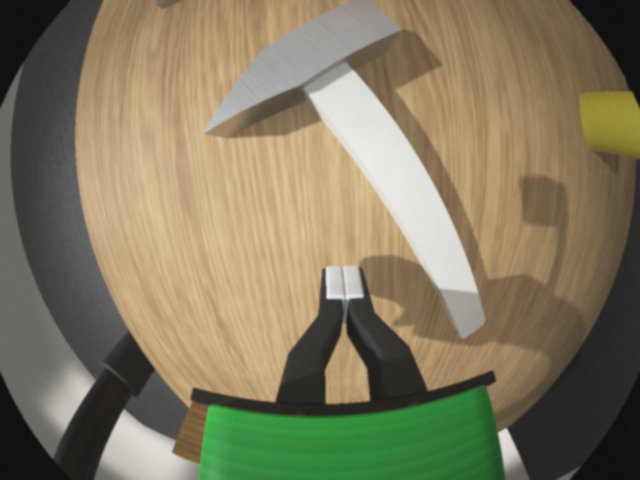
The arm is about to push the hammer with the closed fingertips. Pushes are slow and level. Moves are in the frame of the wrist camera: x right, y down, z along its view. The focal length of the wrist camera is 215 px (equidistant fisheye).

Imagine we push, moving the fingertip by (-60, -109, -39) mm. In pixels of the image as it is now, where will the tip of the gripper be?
(225, 70)

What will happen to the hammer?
It slides, and turns clockwise by about 40° (seen from above).

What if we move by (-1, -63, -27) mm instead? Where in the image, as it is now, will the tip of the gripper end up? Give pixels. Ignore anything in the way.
(344, 149)
